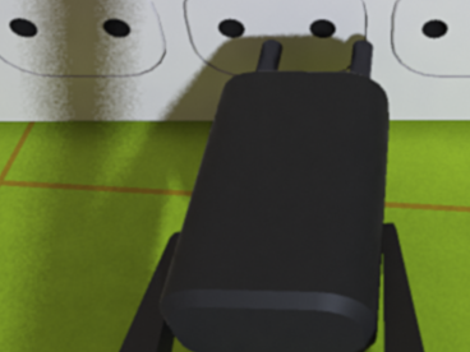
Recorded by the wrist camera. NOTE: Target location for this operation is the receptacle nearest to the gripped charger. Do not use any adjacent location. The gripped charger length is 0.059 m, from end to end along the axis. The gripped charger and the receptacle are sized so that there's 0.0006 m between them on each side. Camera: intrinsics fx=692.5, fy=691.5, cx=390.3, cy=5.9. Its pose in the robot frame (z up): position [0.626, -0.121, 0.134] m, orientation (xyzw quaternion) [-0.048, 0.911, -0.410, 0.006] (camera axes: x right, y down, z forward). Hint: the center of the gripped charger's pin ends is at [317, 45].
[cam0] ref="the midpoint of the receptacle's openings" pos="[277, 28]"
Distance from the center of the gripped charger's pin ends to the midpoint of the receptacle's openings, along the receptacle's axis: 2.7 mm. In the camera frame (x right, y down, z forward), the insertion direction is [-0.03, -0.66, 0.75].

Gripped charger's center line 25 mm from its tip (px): [301, 143]
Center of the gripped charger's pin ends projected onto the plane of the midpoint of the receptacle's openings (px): [318, 36]

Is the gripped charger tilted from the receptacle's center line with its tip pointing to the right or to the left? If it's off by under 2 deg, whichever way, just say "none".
Right

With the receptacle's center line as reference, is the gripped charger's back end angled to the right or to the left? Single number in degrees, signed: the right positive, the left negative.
-4

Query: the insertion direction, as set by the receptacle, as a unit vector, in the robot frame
[0.12, -0.99, 0.00]

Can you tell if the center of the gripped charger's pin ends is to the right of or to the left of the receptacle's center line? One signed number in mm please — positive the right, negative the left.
8.7

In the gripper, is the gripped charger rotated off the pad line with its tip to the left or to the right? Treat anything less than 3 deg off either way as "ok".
Right

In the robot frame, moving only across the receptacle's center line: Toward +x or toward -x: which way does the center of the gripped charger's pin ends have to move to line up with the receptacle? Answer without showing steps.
+x

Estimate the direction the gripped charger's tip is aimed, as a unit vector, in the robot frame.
[0.05, -1.00, 0.01]

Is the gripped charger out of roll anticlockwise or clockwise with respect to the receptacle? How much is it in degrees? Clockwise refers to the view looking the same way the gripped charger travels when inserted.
Anticlockwise, 4 deg

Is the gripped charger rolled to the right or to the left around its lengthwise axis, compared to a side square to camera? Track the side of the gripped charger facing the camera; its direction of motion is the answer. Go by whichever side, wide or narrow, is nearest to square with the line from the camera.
Left

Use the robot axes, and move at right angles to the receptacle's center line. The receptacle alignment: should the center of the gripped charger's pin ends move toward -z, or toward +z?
+z

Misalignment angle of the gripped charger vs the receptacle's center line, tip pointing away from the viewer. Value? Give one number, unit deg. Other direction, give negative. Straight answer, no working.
-1

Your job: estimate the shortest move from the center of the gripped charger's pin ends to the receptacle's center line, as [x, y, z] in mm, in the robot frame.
[8.5, 1.0, 2.2]

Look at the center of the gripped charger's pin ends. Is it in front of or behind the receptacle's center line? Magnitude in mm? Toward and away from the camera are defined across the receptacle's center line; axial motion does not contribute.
Behind, 1.0 mm

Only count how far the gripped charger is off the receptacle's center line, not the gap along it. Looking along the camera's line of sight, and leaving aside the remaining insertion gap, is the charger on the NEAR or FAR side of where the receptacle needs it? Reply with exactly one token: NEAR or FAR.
FAR
